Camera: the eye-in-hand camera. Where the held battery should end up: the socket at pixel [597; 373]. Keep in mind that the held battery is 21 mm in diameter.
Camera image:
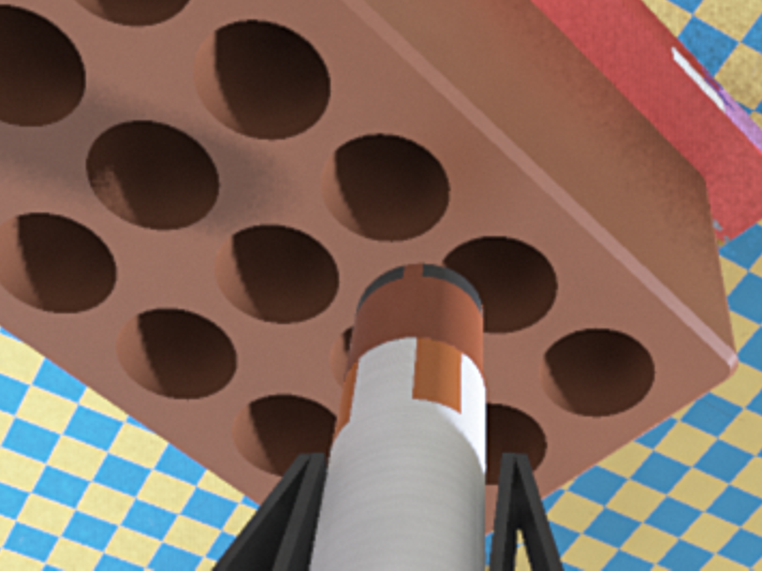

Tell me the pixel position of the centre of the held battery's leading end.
(419, 316)
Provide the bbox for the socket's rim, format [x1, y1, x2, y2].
[538, 328, 655, 417]
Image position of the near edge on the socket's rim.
(603, 328)
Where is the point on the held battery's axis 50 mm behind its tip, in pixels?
(400, 550)
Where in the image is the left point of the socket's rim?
(538, 369)
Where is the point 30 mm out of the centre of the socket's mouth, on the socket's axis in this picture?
(598, 497)
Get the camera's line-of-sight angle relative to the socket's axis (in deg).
43°
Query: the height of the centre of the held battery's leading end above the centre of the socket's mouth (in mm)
19.2 mm
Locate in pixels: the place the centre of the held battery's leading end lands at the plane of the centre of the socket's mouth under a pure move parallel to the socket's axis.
(434, 247)
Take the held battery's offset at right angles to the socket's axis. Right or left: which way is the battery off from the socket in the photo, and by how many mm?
Left, 32.9 mm
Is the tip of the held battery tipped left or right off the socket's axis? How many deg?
left, 5°
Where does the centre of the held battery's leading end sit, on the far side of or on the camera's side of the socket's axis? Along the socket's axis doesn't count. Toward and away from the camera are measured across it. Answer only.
camera's side
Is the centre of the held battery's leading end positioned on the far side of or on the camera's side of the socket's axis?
camera's side
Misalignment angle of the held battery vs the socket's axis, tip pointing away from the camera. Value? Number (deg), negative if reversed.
6
